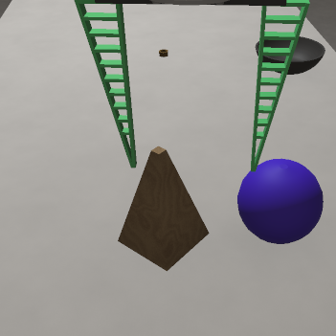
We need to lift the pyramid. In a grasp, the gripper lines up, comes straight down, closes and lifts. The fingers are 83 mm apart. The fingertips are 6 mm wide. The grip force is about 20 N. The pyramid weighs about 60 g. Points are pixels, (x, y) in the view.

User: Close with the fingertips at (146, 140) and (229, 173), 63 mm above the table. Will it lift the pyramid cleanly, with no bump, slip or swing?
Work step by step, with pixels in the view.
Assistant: Way in: clear.
Between the pads: nothing. They close 20 mm to the side of it.
Answer: No.
